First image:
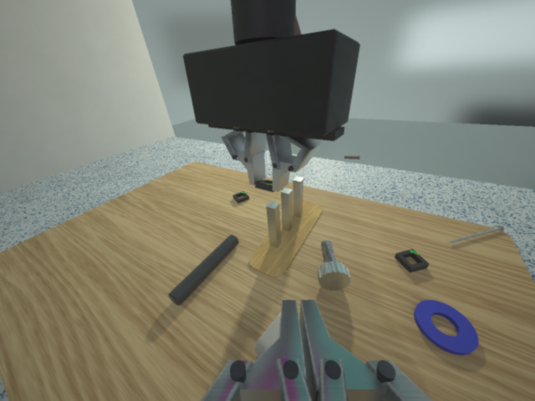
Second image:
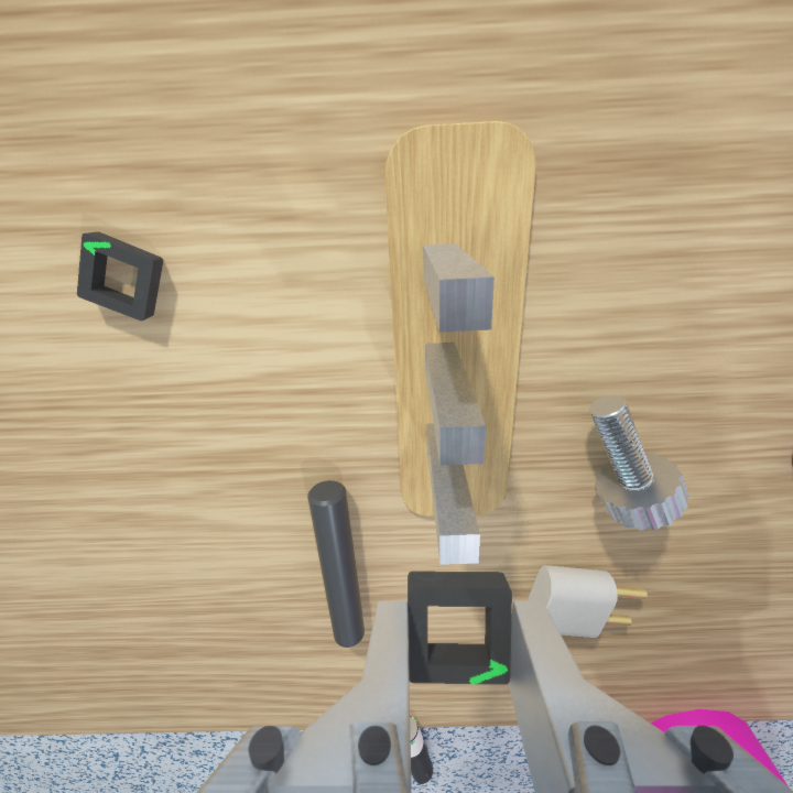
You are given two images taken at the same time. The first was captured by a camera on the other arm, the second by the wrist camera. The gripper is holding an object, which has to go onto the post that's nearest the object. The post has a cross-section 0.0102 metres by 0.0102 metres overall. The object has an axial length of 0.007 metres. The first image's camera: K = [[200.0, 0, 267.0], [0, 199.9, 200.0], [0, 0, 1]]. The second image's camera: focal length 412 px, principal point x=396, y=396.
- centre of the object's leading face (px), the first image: x=269, y=188
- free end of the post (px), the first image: x=272, y=205
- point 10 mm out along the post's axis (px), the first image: x=272, y=197
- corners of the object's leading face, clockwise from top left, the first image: x=254, y=187, x=266, y=185, x=283, y=189, x=272, y=192
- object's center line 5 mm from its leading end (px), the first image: x=269, y=183
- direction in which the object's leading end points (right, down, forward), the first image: [-0.11, 0.96, 0.27]
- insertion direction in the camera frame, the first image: [0.07, 0.83, 0.55]
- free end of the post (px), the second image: x=459, y=549
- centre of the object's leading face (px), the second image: x=455, y=616
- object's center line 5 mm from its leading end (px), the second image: x=458, y=631
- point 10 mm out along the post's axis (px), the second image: x=465, y=582
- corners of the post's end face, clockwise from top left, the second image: x=439, y=535, x=480, y=534, x=478, y=563, x=440, y=564
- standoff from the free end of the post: 19.0 mm
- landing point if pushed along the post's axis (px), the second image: x=446, y=549
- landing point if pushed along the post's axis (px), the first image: x=270, y=204
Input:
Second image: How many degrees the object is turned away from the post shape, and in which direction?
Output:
2° clockwise
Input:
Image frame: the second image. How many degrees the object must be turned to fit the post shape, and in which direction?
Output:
2° counterclockwise
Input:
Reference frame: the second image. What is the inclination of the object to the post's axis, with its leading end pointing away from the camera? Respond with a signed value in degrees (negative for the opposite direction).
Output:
20
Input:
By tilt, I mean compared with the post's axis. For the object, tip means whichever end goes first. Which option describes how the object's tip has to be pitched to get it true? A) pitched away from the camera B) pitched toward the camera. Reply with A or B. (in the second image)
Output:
B
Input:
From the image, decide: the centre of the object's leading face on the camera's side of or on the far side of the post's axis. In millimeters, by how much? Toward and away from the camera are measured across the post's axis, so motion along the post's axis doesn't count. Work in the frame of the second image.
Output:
camera's side, 0.7 mm
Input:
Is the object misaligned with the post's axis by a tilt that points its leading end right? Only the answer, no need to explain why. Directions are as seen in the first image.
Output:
no
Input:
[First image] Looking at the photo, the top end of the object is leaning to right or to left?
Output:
right
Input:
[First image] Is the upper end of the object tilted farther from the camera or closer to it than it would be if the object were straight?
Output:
farther
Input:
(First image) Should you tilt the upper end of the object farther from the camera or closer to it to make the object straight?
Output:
closer
